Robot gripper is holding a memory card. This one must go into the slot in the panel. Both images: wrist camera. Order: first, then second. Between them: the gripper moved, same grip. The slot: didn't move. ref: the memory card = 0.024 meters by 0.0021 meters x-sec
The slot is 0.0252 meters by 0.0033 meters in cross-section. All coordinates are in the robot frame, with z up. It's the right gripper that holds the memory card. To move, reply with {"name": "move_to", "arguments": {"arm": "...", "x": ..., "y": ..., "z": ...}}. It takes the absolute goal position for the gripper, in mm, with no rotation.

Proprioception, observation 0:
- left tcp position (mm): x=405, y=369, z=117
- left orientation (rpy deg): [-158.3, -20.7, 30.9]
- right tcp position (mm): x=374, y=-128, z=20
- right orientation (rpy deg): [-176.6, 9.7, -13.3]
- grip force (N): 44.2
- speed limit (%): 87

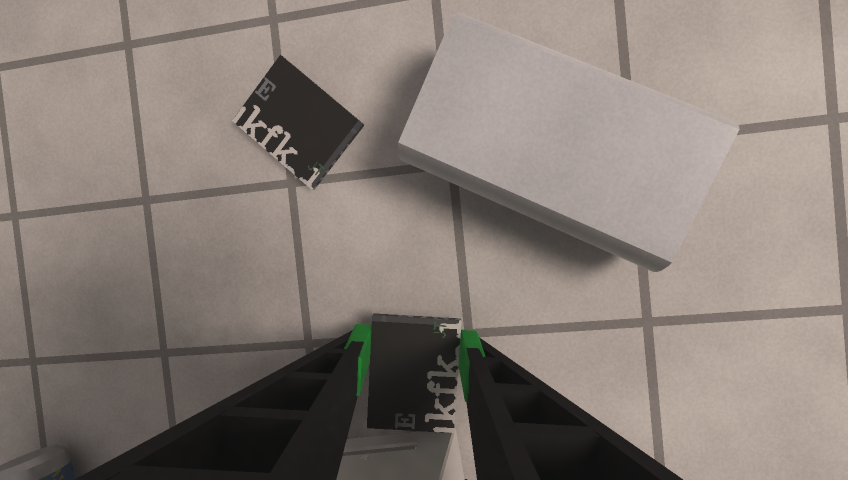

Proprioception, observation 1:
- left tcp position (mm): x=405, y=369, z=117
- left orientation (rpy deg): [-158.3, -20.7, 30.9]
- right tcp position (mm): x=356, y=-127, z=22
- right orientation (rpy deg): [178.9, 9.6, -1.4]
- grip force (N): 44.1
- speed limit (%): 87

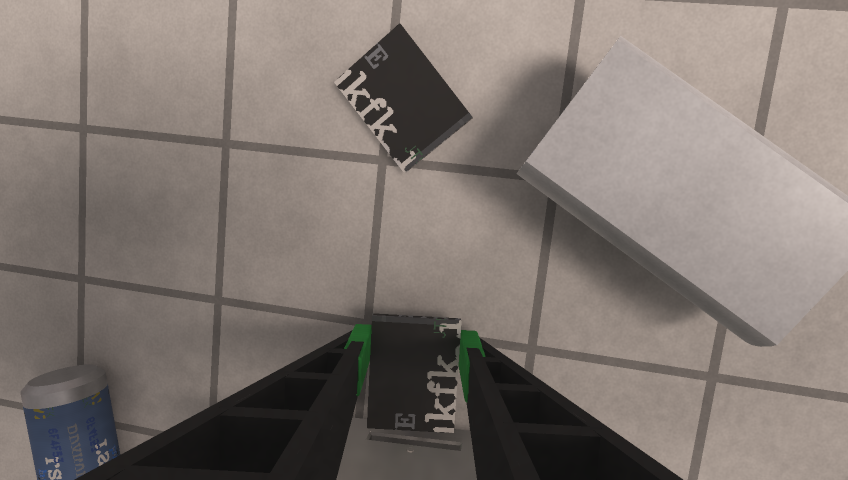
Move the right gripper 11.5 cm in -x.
{"name": "move_to", "arguments": {"arm": "right", "x": 241, "y": -127, "z": 22}}
